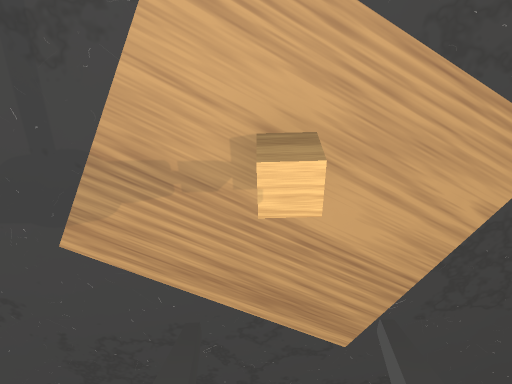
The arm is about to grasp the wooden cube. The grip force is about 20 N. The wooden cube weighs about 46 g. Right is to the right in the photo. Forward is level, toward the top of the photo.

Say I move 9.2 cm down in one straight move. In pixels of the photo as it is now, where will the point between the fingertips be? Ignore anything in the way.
[277, 193]

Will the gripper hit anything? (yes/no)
no

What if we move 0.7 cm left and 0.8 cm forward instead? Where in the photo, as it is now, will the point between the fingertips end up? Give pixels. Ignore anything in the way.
[272, 311]

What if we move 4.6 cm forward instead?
[296, 232]

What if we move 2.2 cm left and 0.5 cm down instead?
[233, 315]

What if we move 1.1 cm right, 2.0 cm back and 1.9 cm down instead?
[307, 317]

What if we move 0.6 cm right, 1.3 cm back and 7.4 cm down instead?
[288, 229]

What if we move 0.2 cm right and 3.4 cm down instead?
[287, 262]
